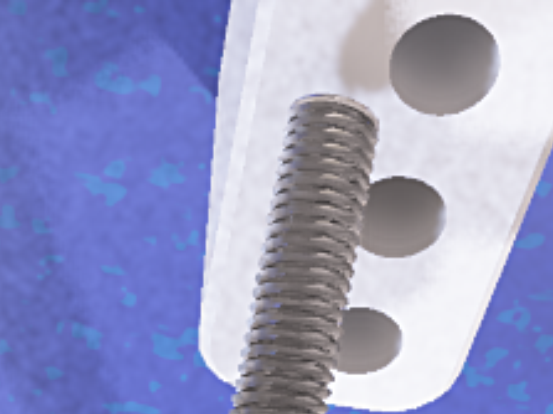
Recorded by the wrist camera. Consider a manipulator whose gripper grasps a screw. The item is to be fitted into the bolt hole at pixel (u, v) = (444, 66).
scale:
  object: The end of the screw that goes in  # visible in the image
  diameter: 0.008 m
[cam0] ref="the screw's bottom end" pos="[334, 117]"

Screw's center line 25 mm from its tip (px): [280, 403]
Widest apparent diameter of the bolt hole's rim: 113 px
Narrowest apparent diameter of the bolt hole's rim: 100 px
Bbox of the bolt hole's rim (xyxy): [389, 14, 500, 115]
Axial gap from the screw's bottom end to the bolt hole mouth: 4.1 mm
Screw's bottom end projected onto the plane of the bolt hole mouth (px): [334, 88]

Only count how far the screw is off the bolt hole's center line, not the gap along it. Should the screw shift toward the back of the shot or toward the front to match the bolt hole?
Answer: Toward the front

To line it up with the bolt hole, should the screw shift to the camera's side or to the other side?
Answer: the camera's side

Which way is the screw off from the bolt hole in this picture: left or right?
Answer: left

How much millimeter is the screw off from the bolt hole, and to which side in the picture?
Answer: 9.3 mm to the left

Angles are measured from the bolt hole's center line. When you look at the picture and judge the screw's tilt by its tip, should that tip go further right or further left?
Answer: The tip should go further left.

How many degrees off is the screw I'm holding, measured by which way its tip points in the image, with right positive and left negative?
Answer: 13°

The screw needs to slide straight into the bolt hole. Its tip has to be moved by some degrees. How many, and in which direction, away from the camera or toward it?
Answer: 27 degrees, away from the camera.

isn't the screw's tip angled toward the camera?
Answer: yes
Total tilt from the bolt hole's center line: 29°
